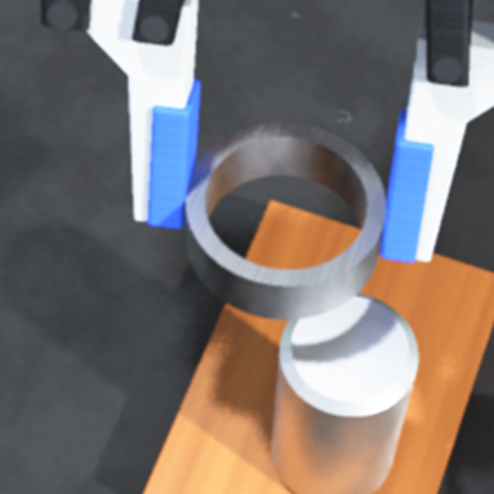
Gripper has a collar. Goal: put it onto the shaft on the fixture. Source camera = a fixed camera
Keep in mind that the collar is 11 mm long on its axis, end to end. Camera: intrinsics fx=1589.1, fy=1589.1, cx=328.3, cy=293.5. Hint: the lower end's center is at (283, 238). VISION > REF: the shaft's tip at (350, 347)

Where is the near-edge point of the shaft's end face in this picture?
(344, 400)
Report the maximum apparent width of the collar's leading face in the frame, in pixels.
193 px
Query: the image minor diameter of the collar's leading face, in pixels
158 px
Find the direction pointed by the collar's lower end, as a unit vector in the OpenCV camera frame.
[-0.07, 0.54, 0.84]
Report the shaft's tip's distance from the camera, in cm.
28.8 cm
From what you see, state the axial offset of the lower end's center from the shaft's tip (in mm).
10.9 mm
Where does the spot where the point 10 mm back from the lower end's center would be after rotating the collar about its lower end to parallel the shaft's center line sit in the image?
(286, 208)
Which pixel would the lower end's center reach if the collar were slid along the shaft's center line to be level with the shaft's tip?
(281, 268)
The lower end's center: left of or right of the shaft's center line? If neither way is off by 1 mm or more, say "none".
Left
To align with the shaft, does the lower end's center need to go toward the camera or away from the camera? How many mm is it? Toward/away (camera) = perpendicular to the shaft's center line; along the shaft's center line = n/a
Toward, 14.6 mm
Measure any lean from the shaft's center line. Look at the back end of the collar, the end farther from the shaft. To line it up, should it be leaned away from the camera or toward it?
Toward it
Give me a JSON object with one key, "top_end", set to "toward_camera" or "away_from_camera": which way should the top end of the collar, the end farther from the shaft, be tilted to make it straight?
{"top_end": "toward_camera"}
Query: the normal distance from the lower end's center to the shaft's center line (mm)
20.5 mm
